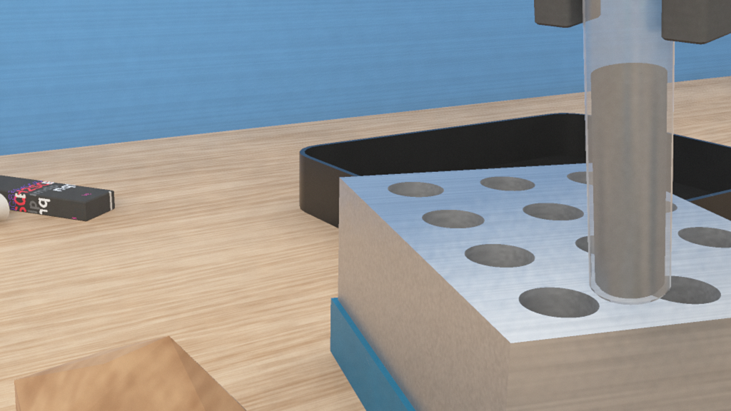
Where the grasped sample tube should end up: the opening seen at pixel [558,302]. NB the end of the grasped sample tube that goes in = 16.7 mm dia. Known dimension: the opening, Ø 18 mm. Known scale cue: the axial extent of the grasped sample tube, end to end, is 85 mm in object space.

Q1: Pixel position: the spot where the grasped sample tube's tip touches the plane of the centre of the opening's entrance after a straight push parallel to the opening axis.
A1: (625, 324)

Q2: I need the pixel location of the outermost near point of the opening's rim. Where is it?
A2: (555, 317)

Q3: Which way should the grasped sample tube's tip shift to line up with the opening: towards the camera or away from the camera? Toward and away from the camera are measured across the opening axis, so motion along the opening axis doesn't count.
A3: away

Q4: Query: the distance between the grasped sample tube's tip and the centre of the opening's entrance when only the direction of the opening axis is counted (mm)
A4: 8.5 mm

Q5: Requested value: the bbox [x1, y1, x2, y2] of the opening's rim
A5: [518, 287, 599, 317]

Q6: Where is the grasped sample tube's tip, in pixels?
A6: (629, 287)

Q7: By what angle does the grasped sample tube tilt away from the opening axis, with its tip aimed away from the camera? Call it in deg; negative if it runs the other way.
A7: 8

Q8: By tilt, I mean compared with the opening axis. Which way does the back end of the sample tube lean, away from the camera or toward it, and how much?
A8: Toward the camera, 8 degrees.

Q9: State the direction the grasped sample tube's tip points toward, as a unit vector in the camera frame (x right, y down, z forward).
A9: [0.11, 0.91, 0.39]

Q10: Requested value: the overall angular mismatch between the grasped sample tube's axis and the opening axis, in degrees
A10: 10 degrees
